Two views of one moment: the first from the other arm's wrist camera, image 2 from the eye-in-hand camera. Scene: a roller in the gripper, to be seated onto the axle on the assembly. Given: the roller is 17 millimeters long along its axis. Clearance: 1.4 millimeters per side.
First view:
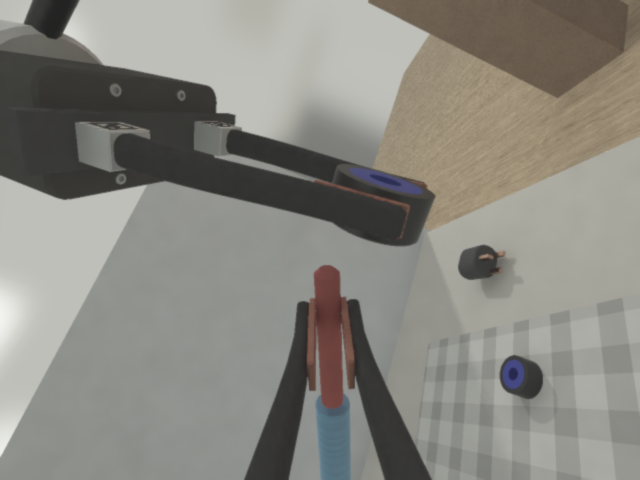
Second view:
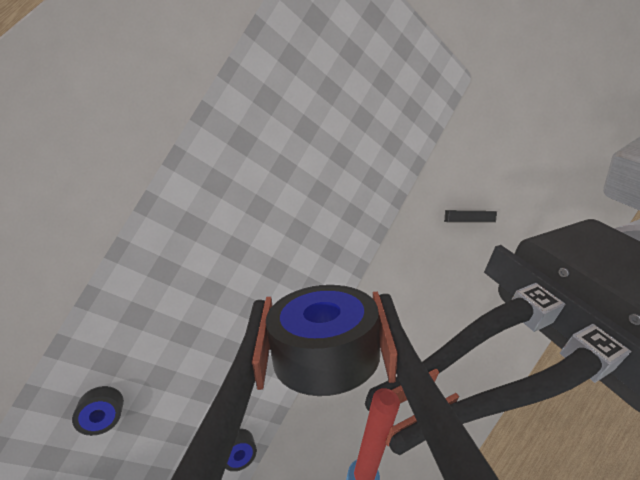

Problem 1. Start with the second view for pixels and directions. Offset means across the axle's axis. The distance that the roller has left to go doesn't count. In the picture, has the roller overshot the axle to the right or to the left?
It has overshot to the left.
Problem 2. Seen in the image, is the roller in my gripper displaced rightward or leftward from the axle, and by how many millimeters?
Leftward, 22.4 mm
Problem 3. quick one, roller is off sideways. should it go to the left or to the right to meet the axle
to the right
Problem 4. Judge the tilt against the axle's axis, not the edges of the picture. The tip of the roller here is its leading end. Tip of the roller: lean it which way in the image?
Left
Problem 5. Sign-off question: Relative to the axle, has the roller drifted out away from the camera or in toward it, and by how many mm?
Out away from the camera, 3.3 mm
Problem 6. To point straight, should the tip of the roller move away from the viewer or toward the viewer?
away
